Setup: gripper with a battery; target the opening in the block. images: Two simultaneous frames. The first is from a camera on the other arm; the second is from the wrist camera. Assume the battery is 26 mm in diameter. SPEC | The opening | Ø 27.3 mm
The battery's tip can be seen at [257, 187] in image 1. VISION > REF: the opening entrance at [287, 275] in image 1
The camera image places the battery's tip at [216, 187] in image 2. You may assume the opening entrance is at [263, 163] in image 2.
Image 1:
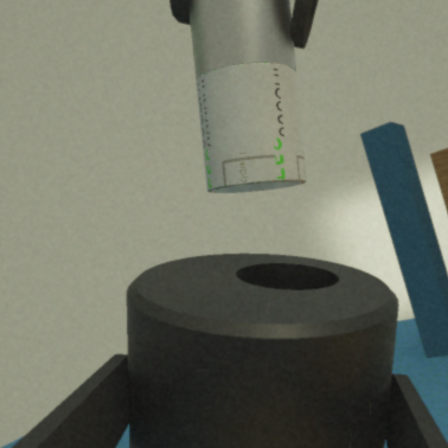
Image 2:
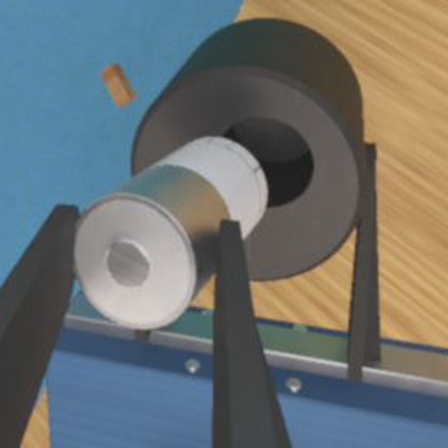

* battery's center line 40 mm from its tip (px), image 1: [241, 32]
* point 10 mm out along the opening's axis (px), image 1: [289, 238]
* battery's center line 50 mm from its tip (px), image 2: [129, 262]
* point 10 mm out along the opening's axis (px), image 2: [259, 178]
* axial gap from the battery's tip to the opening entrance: 22.5 mm
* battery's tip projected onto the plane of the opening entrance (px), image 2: [231, 151]
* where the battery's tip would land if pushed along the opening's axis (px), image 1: [253, 271]
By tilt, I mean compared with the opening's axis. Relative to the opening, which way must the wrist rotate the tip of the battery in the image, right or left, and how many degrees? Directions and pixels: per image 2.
Left, 10.6 degrees
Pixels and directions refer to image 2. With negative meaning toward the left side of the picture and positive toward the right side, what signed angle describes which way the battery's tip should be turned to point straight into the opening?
-10.6°
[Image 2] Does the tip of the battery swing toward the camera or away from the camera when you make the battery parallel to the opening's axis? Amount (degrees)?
toward, 6.4 deg
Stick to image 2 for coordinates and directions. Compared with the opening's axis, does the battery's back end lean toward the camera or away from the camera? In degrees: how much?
toward, 6.4 deg
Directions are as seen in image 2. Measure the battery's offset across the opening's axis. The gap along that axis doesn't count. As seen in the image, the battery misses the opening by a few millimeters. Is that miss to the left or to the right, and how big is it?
To the left, 9.4 mm
